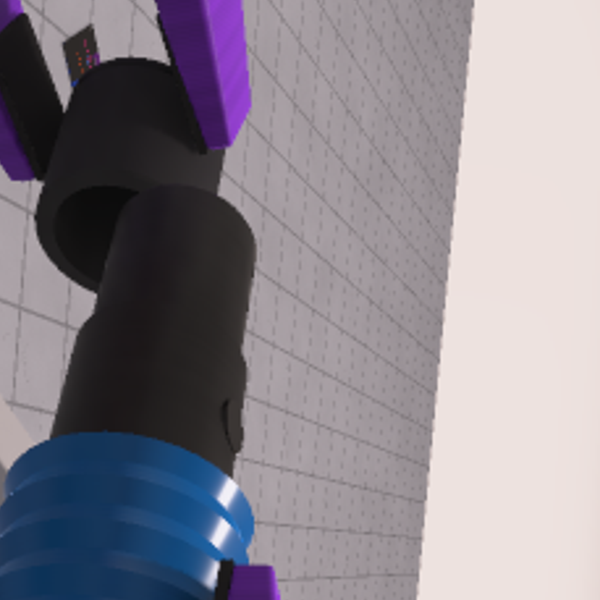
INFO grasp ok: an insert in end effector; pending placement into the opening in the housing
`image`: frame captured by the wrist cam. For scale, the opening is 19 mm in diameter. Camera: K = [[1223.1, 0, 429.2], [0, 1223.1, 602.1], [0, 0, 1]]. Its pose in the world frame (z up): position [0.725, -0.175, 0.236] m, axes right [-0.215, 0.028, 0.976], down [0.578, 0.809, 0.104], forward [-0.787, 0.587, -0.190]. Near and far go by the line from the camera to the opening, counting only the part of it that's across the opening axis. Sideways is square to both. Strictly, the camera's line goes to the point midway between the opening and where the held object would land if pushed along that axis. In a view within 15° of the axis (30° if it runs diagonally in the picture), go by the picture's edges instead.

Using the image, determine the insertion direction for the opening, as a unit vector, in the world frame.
[-0.92, -0.35, -0.17]
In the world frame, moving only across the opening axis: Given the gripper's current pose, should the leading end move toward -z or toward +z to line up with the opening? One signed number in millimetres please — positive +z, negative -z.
-13.7
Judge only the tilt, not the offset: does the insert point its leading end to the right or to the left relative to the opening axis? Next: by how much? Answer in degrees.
0°
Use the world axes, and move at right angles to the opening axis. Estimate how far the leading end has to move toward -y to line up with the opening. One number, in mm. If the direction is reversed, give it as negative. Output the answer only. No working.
-9.3
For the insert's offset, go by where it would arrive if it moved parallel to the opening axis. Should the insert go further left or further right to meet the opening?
left
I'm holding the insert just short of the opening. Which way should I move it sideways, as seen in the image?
Left.
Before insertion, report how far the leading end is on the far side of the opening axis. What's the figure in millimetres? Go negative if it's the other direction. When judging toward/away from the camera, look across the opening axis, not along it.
-14.2
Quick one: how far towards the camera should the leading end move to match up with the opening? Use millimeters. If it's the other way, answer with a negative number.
-14.2
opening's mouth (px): (121, 240)
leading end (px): (187, 239)
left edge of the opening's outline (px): (53, 221)
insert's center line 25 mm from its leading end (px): (159, 378)
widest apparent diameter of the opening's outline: 139 px
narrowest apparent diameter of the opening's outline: 99 px
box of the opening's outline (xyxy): [53, 185, 187, 290]
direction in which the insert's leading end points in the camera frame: [0.03, -0.83, 0.55]
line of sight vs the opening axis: 42°
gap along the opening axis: 11.9 mm
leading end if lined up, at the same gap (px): (107, 297)
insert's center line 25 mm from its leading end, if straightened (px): (160, 378)
